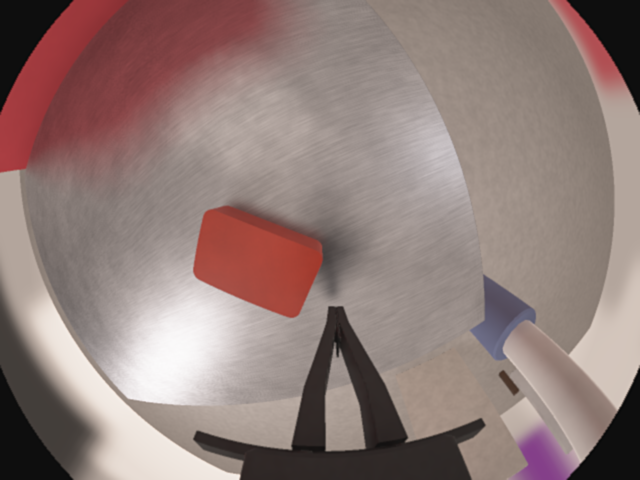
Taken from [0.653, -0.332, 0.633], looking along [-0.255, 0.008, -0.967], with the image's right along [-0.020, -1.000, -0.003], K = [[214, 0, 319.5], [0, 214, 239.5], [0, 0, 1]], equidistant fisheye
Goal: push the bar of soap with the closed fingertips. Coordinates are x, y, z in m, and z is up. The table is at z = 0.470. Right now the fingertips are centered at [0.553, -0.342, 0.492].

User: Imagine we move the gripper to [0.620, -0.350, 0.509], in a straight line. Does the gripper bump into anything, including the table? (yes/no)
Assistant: no
